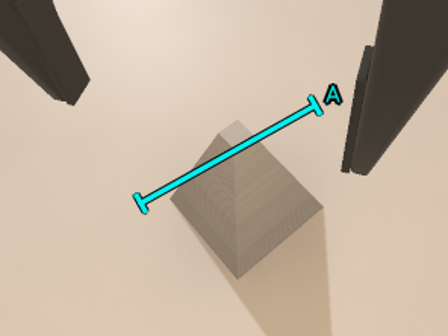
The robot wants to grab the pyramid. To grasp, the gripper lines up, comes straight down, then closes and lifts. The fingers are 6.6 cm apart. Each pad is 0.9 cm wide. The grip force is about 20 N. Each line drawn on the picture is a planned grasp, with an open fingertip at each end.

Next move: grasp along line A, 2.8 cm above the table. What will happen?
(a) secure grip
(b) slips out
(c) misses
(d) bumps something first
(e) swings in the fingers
a
